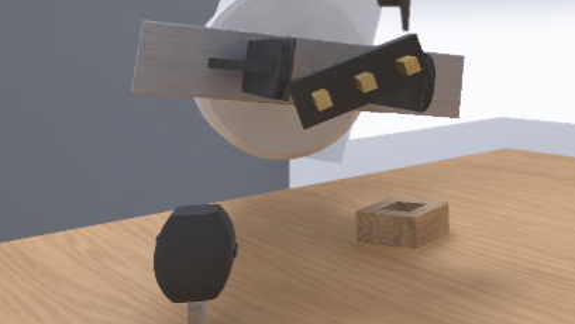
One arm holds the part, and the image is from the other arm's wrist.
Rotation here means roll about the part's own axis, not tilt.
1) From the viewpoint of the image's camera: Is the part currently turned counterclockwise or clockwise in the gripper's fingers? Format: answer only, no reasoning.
Counterclockwise
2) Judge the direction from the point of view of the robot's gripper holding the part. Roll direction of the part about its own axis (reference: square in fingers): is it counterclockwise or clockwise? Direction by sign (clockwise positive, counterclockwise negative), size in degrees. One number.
27
